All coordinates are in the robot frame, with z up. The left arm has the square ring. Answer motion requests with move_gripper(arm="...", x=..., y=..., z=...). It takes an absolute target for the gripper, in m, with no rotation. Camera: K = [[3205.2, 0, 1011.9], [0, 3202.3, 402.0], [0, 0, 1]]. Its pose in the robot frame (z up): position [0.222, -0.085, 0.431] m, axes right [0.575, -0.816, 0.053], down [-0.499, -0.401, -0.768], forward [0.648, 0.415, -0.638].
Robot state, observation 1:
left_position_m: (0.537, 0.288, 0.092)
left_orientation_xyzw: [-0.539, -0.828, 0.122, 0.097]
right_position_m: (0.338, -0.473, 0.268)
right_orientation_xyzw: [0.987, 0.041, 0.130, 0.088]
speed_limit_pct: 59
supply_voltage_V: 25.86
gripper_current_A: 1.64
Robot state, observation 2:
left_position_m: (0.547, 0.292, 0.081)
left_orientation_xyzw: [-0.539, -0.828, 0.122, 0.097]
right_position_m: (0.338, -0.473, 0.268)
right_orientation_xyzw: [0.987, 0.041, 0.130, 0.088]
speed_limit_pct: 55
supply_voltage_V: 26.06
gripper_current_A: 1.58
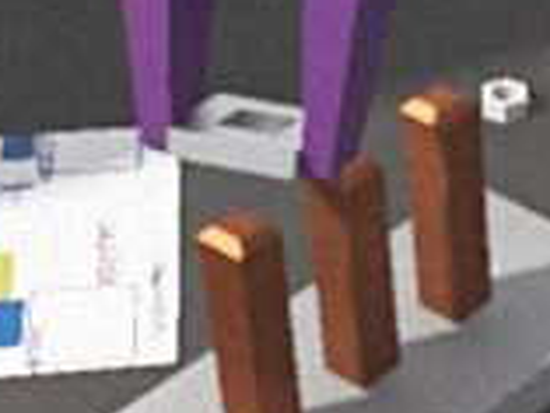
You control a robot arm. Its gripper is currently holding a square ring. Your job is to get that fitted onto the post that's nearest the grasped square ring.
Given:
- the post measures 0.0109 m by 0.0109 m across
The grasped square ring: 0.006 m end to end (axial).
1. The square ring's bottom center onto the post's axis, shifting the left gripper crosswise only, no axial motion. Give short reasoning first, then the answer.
Now at (0.547, 0.292, 0.081)
Move by (-0.003, 0.003, 0.000)
x: 0.547 - 0.003 = 0.544
y: 0.292 + 0.003 = 0.295
z: 0.081 + 0.000 = 0.081
Answer: move_gripper(arm="left", x=0.544, y=0.295, z=0.081)
